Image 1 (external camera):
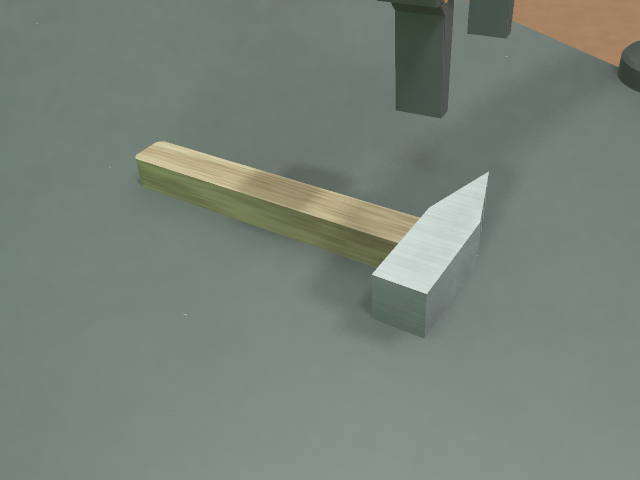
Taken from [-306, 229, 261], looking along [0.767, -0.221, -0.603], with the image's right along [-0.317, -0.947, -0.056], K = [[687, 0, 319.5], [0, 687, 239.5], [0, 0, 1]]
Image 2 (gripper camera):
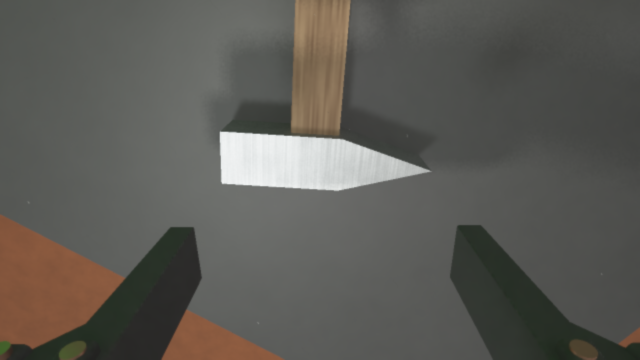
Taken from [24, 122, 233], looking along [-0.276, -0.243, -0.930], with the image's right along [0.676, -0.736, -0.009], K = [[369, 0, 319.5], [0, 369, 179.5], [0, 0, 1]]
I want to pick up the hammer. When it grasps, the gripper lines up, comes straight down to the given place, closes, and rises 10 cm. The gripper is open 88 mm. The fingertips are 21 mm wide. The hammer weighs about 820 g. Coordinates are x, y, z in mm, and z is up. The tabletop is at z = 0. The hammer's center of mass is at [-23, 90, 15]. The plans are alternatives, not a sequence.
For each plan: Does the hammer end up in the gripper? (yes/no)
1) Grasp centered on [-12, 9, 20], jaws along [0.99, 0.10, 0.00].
no
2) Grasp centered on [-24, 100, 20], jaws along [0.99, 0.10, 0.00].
no
